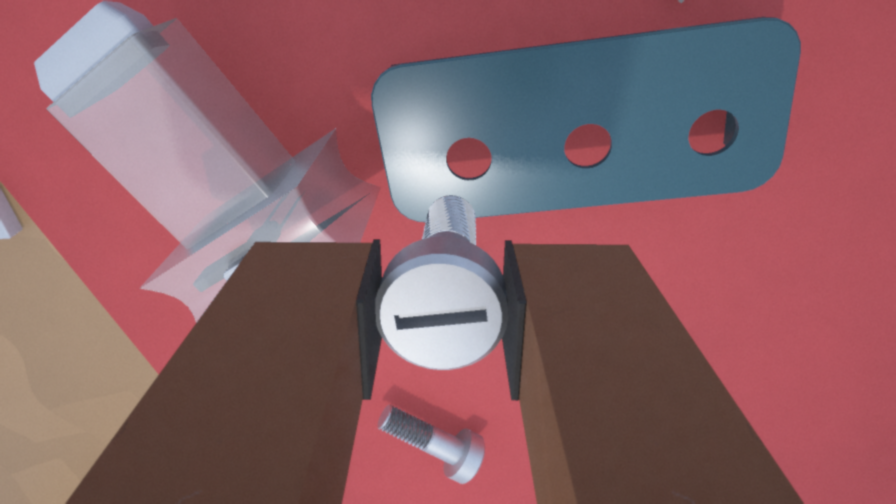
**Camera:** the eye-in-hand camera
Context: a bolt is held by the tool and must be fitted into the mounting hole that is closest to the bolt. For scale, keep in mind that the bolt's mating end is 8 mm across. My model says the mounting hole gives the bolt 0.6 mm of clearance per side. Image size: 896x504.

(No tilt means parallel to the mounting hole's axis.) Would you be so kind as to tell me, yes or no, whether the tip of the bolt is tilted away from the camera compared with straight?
Yes
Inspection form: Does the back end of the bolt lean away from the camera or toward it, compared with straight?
The back end leans 7° toward the camera.
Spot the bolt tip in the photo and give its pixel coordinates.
(451, 217)
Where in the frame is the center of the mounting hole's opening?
(468, 159)
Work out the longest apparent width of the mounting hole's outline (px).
46
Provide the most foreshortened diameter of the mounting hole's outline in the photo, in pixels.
43
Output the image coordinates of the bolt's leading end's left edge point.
(427, 215)
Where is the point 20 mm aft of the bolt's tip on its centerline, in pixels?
(445, 272)
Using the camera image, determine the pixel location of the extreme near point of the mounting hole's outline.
(471, 137)
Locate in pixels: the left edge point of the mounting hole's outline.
(445, 157)
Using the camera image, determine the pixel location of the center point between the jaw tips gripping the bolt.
(442, 284)
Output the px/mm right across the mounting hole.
5.0
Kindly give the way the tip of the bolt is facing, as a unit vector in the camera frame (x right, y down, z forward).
[0.04, -0.42, 0.91]
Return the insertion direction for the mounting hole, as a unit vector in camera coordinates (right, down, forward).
[0.05, -0.52, 0.85]
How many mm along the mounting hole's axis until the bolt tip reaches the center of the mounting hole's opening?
25.3 mm
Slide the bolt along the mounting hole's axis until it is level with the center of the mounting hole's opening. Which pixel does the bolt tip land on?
(458, 158)
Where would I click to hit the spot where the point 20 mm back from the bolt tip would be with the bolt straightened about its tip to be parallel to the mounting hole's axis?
(443, 287)
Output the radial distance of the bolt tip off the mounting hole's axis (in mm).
2.1
